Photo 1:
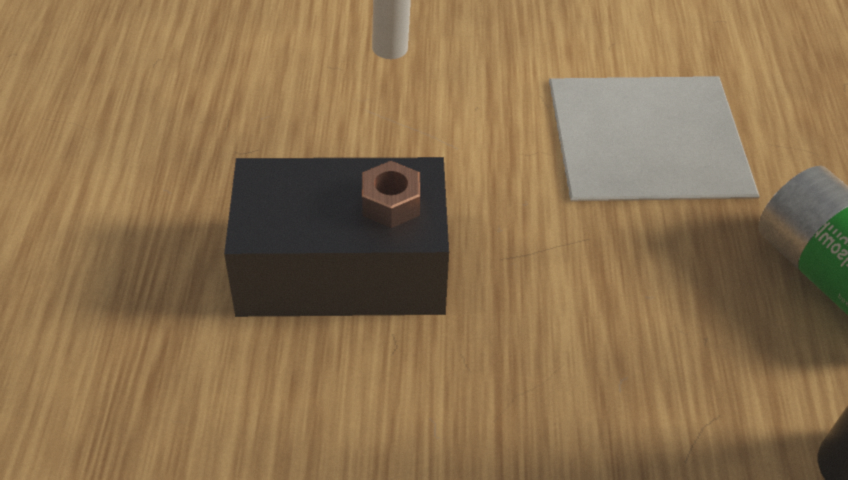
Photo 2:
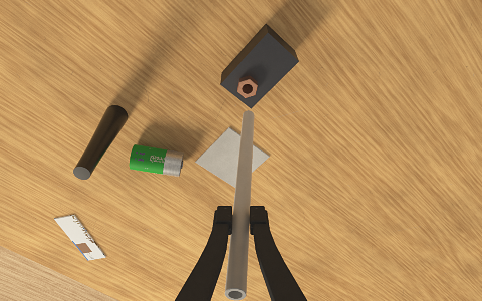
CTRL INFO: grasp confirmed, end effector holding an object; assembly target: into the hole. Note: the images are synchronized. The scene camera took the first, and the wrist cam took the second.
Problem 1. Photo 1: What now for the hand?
Swing the object's back end 2° left and 2° to the far side, pivoting on its tip. Then slide it straight in.
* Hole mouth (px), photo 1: [391, 183]
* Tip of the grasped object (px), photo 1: [389, 47]
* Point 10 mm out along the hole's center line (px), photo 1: [391, 155]
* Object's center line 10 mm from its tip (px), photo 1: [391, 13]
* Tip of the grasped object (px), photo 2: [248, 115]
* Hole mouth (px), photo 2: [247, 88]
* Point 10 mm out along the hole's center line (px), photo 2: [247, 94]
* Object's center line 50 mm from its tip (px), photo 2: [245, 156]
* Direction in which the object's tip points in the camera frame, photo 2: [0.05, -0.58, 0.81]
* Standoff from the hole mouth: 45 mm
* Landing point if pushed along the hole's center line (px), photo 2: [247, 88]
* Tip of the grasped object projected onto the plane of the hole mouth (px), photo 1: [390, 183]
